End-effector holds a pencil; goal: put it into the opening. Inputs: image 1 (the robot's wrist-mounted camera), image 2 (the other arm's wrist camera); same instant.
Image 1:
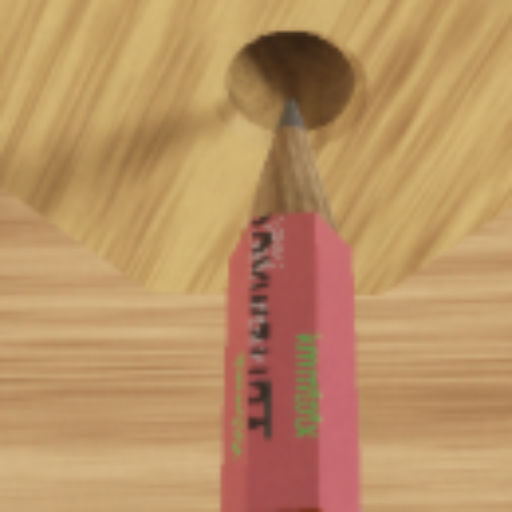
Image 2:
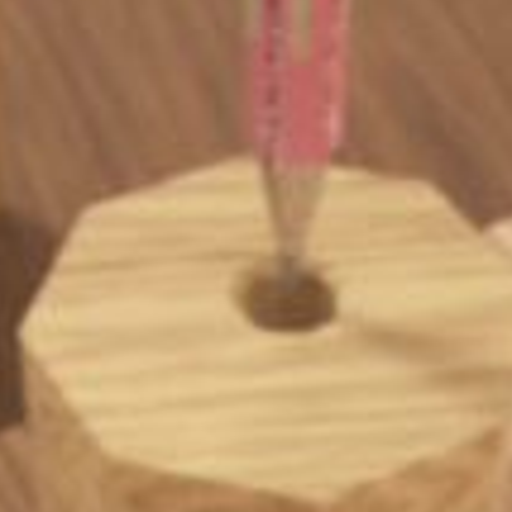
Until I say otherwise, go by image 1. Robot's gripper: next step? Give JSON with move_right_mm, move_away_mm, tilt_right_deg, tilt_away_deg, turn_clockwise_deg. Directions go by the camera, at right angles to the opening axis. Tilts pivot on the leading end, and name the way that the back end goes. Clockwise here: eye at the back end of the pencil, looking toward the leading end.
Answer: {"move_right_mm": 0.0, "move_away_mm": 0.1, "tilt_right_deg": 0, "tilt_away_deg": 0, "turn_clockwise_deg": 0}
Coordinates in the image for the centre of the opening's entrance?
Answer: (290, 91)
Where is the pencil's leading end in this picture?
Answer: (290, 104)
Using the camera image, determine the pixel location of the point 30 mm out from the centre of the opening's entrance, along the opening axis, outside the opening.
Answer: (289, 318)
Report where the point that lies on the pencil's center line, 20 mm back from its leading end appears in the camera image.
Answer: (290, 251)
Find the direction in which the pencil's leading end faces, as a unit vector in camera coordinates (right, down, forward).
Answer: [-0.02, -0.68, 0.74]
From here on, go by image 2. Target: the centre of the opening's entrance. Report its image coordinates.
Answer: (289, 293)
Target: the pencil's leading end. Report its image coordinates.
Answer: (289, 281)
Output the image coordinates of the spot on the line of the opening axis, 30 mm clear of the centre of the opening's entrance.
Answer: (296, 82)
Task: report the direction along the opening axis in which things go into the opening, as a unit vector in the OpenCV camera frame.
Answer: [0.02, 0.69, 0.72]
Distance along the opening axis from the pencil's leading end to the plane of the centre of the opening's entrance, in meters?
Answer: 0.0020 m
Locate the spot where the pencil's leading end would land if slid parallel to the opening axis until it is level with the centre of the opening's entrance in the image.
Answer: (288, 294)
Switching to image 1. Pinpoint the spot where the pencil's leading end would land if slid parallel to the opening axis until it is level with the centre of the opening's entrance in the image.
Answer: (290, 90)
